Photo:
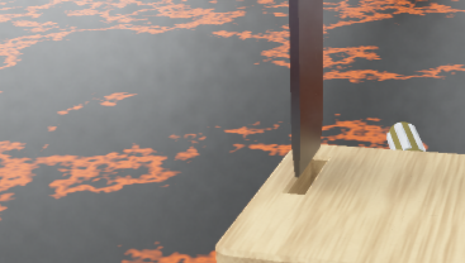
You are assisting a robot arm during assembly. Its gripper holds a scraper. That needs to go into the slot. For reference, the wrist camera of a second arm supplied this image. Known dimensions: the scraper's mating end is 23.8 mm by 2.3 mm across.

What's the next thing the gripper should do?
It's lined up and straight, so push it straight in.

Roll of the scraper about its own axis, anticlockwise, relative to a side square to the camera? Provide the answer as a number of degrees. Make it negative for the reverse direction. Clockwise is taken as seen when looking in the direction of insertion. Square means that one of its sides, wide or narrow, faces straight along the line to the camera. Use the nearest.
-15

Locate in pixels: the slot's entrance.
(307, 173)

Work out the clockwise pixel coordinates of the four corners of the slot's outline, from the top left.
(311, 156), (327, 157), (303, 193), (285, 191)

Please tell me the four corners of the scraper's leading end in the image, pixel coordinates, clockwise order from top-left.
(316, 147), (320, 147), (299, 177), (294, 177)

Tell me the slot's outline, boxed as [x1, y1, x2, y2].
[285, 156, 327, 193]

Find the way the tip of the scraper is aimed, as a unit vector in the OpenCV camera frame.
[0.04, 0.86, 0.51]

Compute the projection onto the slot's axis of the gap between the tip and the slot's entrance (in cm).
0.3 cm

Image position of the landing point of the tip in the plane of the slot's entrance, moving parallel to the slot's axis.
(308, 173)

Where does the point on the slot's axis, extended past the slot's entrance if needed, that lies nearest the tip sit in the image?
(307, 162)

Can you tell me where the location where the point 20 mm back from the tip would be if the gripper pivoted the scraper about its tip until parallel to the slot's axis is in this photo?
(307, 87)
